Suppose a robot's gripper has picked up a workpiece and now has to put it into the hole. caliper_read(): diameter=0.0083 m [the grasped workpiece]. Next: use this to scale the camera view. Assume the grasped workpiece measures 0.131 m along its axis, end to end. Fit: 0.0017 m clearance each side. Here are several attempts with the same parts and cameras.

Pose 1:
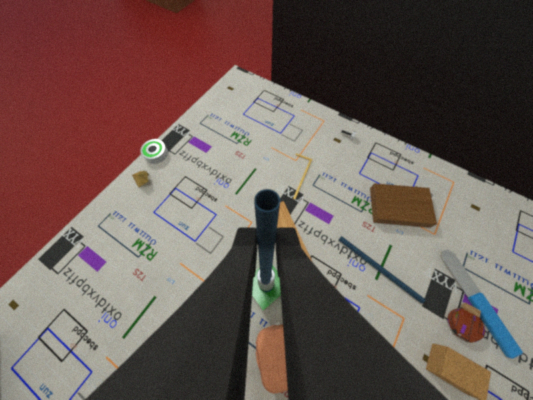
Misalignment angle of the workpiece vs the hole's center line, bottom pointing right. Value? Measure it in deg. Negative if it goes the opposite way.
0
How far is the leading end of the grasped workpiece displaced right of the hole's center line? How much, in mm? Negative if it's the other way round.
-0.2
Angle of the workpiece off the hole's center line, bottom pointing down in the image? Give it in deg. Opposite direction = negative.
5
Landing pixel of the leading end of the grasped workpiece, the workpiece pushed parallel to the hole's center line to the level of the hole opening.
(265, 282)

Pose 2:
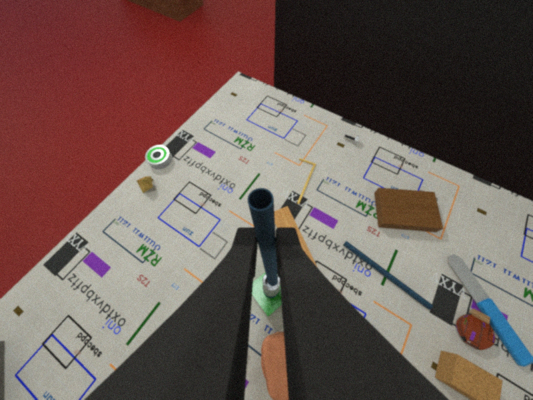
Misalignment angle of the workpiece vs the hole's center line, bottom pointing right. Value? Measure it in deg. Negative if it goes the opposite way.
2
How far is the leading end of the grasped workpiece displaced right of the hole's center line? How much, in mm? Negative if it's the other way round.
0.8
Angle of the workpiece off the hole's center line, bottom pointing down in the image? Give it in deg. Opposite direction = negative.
4
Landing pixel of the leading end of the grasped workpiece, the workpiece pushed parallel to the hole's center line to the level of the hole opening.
(272, 284)

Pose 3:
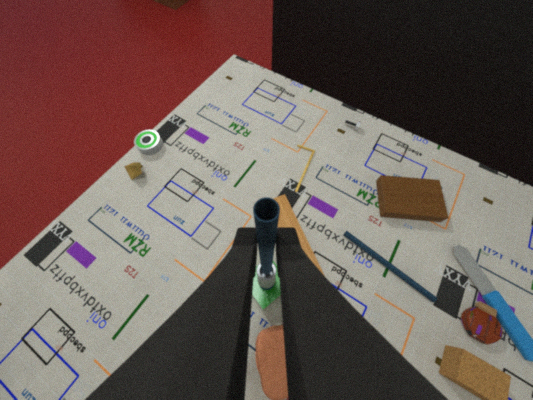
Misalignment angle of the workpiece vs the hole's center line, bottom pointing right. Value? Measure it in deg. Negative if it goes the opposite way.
0
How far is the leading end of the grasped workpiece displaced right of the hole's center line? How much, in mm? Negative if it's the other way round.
0.0
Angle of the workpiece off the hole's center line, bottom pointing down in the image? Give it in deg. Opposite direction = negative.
0
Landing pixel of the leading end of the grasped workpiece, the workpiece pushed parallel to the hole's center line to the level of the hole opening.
(266, 270)

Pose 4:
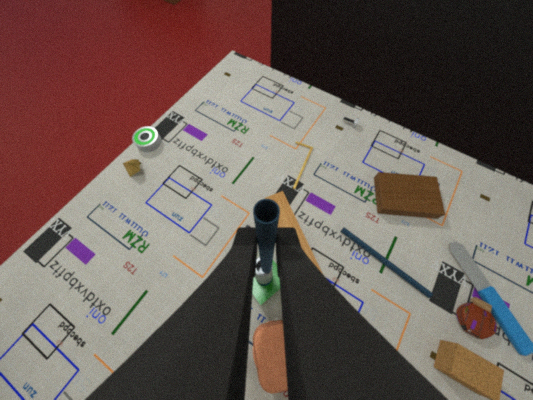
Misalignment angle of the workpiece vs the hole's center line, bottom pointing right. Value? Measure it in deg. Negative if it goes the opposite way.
0
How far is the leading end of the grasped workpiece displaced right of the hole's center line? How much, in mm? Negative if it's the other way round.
3.0
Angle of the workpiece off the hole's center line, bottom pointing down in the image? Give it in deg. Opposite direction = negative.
0
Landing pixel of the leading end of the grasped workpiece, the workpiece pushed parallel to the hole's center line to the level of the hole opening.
(266, 269)

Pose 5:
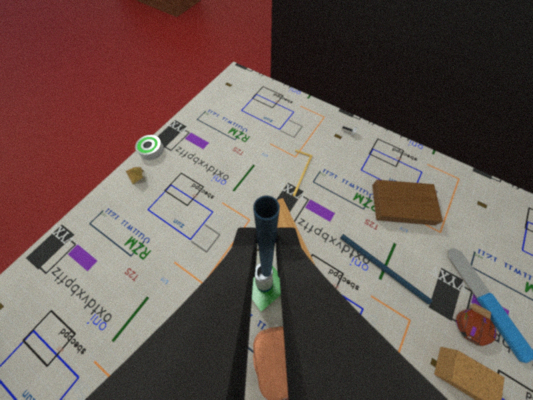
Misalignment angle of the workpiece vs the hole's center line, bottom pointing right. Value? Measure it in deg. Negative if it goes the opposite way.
0
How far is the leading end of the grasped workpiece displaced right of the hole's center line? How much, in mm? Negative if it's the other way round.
2.6
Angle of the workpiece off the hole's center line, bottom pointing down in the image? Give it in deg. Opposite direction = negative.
0
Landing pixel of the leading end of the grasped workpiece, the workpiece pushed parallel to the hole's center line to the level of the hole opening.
(266, 273)
